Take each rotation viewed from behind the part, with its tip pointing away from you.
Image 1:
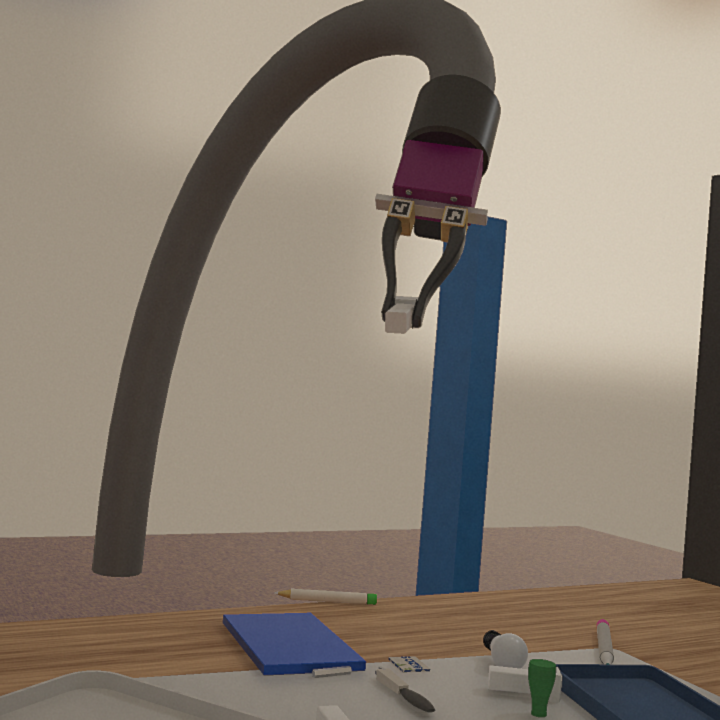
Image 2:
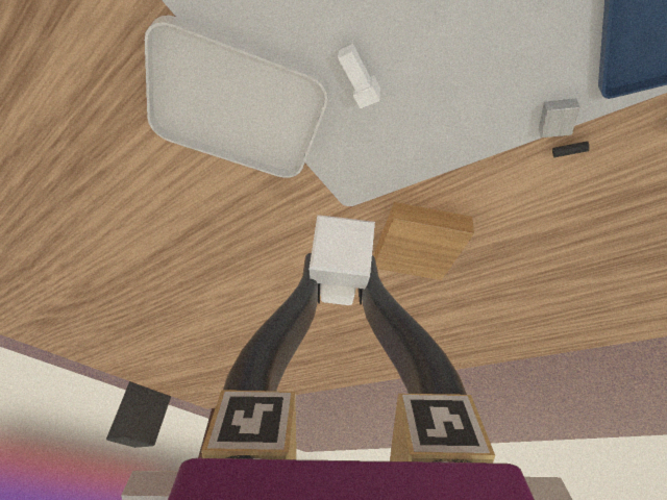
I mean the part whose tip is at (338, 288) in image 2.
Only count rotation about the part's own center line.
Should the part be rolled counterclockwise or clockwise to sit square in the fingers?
counterclockwise
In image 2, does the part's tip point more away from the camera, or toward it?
away
